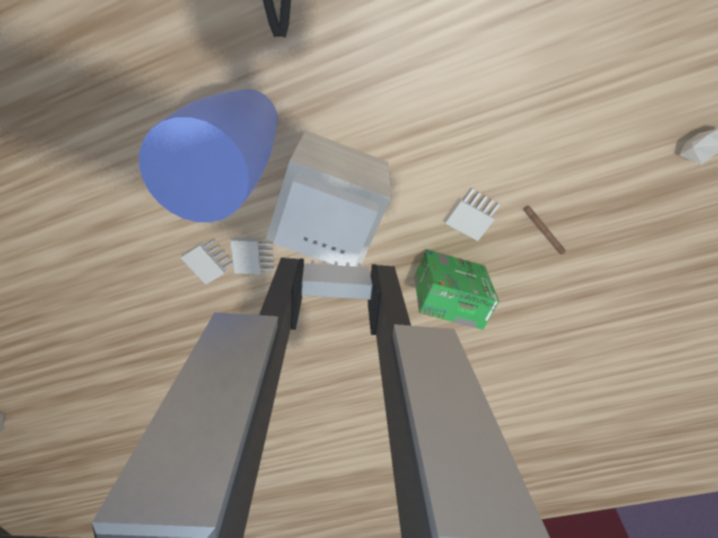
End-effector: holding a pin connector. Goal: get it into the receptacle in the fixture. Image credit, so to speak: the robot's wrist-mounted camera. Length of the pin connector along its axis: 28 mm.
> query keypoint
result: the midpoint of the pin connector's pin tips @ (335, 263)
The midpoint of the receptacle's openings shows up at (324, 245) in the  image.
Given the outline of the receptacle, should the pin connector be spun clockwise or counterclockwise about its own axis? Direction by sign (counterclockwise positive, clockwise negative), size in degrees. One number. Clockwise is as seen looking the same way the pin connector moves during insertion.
-15
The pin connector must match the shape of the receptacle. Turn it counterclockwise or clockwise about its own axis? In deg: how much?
15° clockwise
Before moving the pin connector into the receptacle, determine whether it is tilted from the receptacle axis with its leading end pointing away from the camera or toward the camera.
away
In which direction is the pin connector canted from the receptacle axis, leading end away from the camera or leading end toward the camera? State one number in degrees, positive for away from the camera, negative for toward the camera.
9
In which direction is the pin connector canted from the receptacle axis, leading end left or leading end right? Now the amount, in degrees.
4° left
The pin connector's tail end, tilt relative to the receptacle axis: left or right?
right
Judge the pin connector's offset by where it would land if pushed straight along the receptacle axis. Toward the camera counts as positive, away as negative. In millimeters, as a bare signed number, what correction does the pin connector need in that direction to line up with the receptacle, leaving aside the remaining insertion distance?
-14
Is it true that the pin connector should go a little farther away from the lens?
Yes
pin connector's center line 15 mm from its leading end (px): (336, 276)
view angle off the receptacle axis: 29°
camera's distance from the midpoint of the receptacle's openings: 24.0 cm
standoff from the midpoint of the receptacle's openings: 40 mm
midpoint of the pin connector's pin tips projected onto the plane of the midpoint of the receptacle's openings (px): (341, 224)
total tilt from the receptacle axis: 10°
